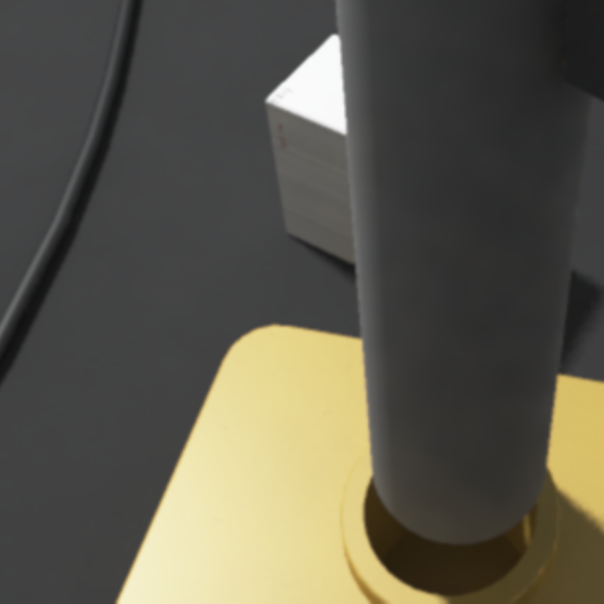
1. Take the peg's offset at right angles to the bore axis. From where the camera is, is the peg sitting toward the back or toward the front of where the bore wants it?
back
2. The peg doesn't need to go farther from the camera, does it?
No, it doesn't.
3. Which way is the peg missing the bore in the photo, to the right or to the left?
It's missing it to the right.
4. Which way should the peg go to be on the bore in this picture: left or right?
left
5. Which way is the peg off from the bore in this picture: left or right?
right
